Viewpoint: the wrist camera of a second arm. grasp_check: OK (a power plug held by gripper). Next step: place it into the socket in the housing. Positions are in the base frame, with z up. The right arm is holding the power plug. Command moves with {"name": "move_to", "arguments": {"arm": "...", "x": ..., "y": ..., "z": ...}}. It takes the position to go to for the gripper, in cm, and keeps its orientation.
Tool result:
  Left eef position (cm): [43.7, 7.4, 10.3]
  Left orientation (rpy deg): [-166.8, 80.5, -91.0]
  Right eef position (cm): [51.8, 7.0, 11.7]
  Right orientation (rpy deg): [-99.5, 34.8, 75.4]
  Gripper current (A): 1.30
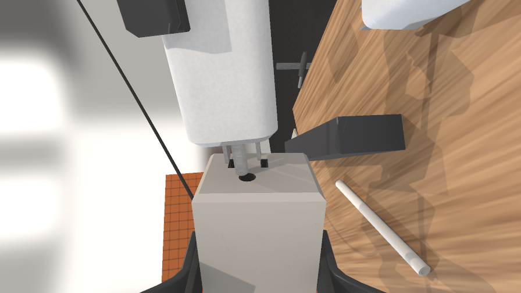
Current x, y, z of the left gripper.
[43.7, 7.4, 10.3]

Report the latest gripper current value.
1.30 A

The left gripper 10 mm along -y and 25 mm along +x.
{"name": "move_to", "arguments": {"arm": "left", "x": 46.2, "y": 6.4, "z": 10.3}}
